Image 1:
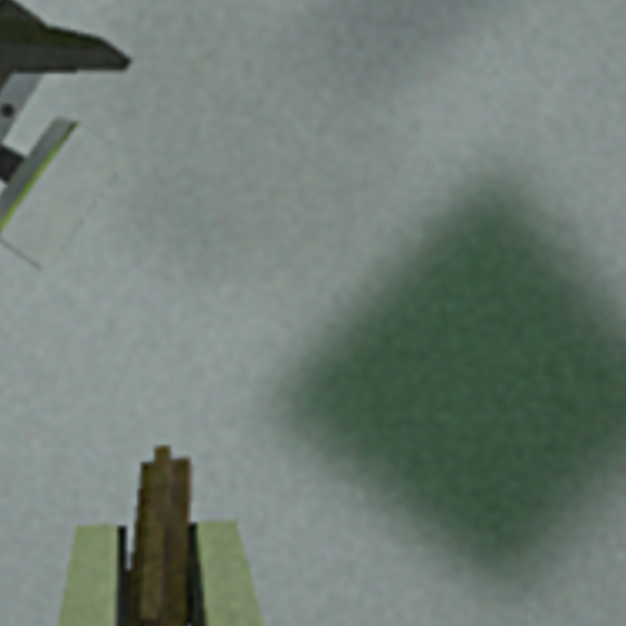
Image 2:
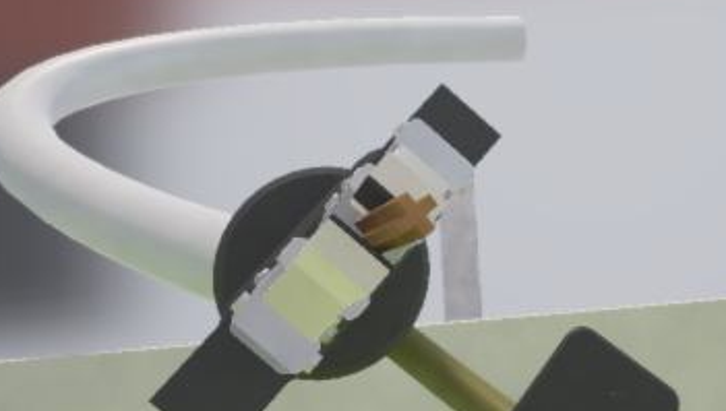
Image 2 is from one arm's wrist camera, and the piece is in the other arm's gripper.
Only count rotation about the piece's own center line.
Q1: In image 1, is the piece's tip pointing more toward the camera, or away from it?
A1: Away
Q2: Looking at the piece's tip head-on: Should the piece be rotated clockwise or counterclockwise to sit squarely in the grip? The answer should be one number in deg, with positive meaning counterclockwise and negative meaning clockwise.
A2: +9
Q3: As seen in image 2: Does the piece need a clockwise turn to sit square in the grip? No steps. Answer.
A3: No
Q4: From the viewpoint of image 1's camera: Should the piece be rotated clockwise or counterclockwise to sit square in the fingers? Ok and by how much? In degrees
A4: 9° clockwise
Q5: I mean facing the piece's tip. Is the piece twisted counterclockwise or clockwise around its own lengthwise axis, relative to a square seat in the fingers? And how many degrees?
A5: 9° clockwise
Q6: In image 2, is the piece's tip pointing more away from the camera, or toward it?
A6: Toward
